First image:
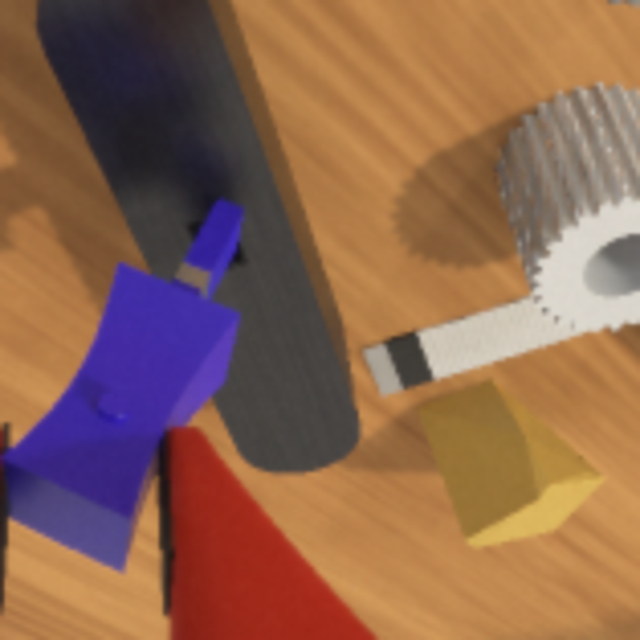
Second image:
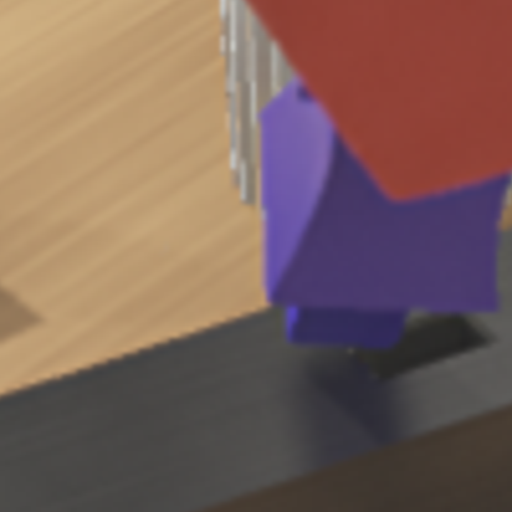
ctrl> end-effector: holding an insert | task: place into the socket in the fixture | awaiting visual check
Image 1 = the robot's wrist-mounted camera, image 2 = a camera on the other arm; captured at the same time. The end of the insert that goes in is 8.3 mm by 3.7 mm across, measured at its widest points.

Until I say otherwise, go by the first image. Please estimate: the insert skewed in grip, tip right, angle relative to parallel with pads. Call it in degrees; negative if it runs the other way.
26
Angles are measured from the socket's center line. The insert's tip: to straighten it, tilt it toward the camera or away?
Away, by 4°.
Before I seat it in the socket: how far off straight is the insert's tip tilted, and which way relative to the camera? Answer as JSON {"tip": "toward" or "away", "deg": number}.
{"tip": "toward", "deg": 4}
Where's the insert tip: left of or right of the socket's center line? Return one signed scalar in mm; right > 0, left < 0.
1.9
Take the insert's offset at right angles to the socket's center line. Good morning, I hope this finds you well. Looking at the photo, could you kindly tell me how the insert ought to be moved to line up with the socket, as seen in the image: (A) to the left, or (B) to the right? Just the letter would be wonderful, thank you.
A
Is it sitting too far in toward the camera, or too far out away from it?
Too far in toward the camera
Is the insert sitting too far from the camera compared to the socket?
No
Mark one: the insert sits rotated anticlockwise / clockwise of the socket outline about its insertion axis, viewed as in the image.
clockwise
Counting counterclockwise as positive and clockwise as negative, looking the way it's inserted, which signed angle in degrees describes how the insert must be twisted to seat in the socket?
23°
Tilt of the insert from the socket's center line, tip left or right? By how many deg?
Right, 28°
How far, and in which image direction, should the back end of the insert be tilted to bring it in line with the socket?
28° to the right
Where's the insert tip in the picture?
[229, 220]
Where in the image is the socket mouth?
[218, 245]
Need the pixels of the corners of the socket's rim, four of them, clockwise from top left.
[190, 226], [226, 216], [244, 263], [210, 272]
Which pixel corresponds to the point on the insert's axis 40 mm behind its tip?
[90, 472]
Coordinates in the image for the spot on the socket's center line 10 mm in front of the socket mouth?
[223, 301]
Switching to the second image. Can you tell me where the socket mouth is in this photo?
[421, 341]
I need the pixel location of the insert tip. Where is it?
[339, 327]
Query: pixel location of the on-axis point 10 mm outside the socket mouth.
[419, 232]
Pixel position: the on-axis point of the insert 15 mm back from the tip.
[371, 229]
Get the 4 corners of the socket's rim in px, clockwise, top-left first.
[351, 344], [461, 307], [492, 339], [381, 376]
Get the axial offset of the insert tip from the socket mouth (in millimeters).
1.5 mm
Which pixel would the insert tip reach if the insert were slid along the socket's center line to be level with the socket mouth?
[339, 343]
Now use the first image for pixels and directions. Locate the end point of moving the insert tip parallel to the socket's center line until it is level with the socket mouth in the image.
[228, 212]
